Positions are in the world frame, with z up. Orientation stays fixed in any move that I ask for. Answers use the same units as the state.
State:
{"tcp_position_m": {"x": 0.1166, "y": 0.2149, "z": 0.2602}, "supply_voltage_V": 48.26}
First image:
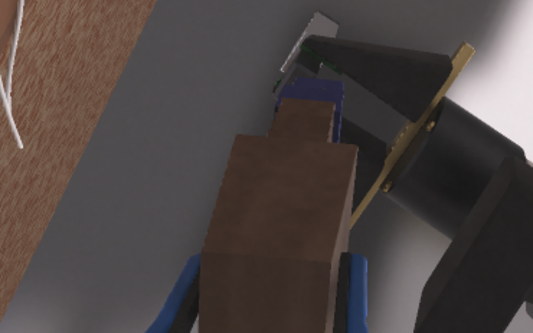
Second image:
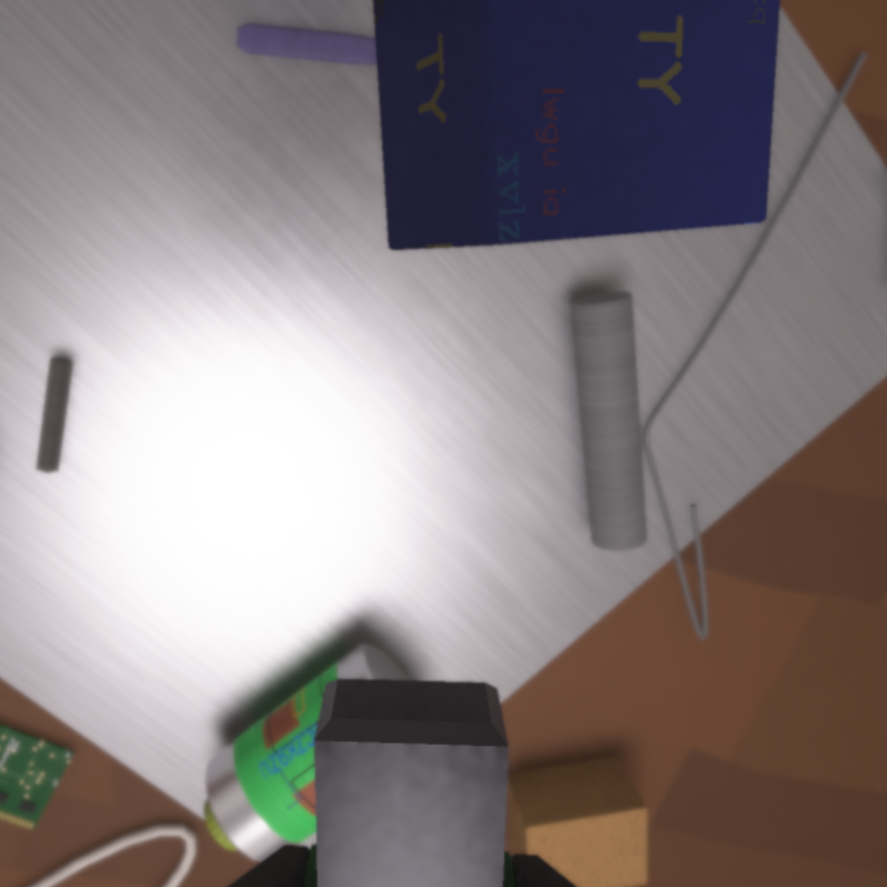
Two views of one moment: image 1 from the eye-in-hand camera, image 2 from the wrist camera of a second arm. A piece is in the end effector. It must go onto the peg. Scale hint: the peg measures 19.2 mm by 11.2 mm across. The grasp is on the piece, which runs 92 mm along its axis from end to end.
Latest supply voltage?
48.26 V

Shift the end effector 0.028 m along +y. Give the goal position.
{"x": 0.1166, "y": 0.2429, "z": 0.2602}
